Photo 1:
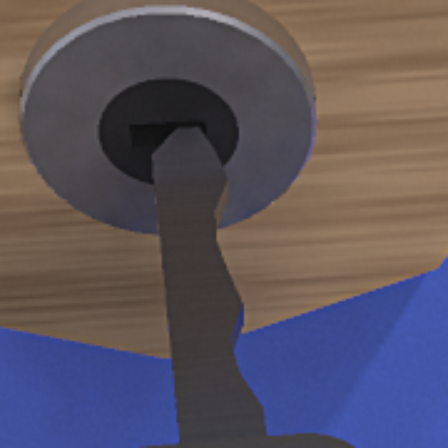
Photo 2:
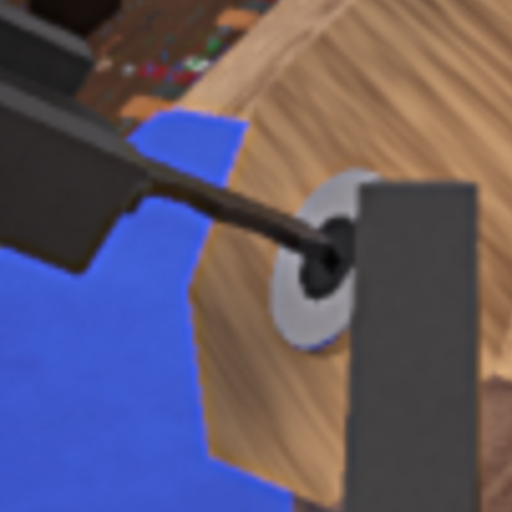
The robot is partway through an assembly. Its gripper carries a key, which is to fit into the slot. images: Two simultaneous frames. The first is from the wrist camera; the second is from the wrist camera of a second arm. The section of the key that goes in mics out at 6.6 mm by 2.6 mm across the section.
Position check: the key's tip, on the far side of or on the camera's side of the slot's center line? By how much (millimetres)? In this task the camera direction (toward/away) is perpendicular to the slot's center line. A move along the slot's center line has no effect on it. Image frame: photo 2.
2 mm to the camera's side
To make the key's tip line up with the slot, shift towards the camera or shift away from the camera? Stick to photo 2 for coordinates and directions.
away
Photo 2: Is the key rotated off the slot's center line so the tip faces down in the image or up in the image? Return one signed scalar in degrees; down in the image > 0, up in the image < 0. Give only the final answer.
-1
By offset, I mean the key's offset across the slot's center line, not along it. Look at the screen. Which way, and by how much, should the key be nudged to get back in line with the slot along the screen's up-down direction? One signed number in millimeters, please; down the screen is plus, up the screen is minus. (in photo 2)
+1 mm
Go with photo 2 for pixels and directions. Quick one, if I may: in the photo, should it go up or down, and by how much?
Down, 1 mm
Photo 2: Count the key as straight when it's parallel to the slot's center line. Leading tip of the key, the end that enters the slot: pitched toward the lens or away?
Away
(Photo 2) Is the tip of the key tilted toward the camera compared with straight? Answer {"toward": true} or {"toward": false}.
{"toward": false}
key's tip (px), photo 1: x=188, y=139
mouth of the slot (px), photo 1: x=168, y=134
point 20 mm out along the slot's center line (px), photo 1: x=169, y=307
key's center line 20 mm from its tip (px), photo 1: x=208, y=315
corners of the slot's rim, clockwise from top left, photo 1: x=129, y=124, x=205, y=119, x=207, y=143, x=133, y=148
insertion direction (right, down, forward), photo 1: [-0.03, -0.87, 0.50]
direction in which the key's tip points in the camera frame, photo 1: [-0.10, -0.86, 0.50]
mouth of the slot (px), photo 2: x=328, y=257
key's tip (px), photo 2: x=325, y=248
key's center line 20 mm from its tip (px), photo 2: x=210, y=201
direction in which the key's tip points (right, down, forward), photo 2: [0.67, 0.28, 0.68]
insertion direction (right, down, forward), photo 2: [0.71, 0.32, 0.63]
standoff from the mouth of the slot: 2 mm
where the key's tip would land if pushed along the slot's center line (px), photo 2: x=339, y=254
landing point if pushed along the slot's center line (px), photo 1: x=187, y=119
